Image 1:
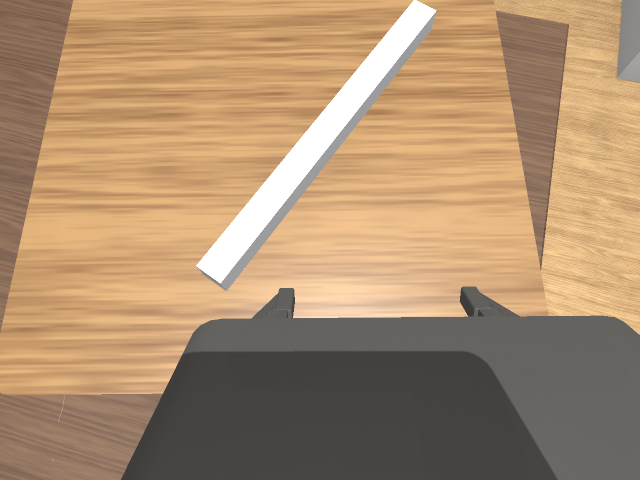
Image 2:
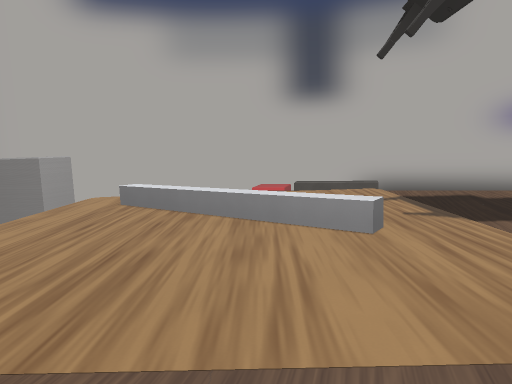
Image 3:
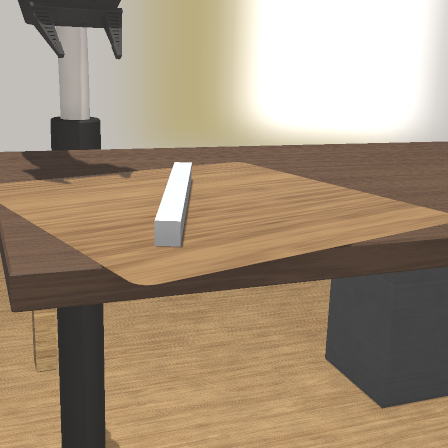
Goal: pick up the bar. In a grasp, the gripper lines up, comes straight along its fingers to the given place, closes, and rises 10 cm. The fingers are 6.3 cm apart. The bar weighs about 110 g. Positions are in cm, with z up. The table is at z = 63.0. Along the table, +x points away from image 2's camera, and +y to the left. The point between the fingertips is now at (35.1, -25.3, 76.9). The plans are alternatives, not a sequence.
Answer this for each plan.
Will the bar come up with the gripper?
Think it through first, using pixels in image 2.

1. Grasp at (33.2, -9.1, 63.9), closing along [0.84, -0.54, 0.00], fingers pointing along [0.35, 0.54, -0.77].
Open fingertips: (184, 210) and (232, 199)
Their height above the table: 0.9 cm
Way in: clear.
The fingers overlap it by 1.7 cm from their tips.
Width at the pads: 2.0 cm
Once gripped, the pads press on it head-on.
Weight: about 110 g
Center of mass: (220, 201)
The pads can hold that.
Answer: Yes

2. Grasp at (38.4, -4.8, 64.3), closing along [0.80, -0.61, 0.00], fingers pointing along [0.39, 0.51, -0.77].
Open fingertips: (148, 198) and (197, 190)
Their height above the table: 1.3 cm
Way in: clear.
The fingers overlap it by 1.2 cm from their tips.
Width at the pads: 2.0 cm
Once gripped, the pads press on it head-on.
Weight: about 110 g
Center of mass: (220, 201)
The pads can hold that.
Answer: Yes

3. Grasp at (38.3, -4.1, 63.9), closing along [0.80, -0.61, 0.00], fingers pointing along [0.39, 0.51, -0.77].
Open fingertips: (140, 202) and (190, 194)
Their height above the table: 0.9 cm
Way in: clear.
The fingers overlap it by 1.7 cm from their tips.
Width at the pads: 2.0 cm
Once gripped, the pads press on it head-on.
Weight: about 110 g
Center of mass: (220, 201)
The pads can hold that.
Answer: Yes

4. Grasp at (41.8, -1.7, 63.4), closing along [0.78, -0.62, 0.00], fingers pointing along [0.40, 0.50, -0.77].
Open fingertips: (128, 203) and (176, 195)
Their height above the table: 0.4 cm
Way in: clear.
The fingers overlap it by 2.4 cm from their tips.
Width at the pads: 2.1 cm
Once gripped, the pads press on it head-on.
Weight: about 110 g
Center of mass: (220, 201)
The pads can hold that.
Answer: Yes

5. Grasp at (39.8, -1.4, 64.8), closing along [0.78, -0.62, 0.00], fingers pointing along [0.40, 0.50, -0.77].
Open fingertips: (116, 191) and (169, 185)
Their height above the table: 1.8 cm
Way in: clear.
The fingers overlap it by 0.5 cm from their tips.
Width at the pads: 2.0 cm
Once gripped, the pads press on it head-on.
Weight: about 110 g
Center of mass: (220, 201)
The pads can hold that.
Answer: Yes
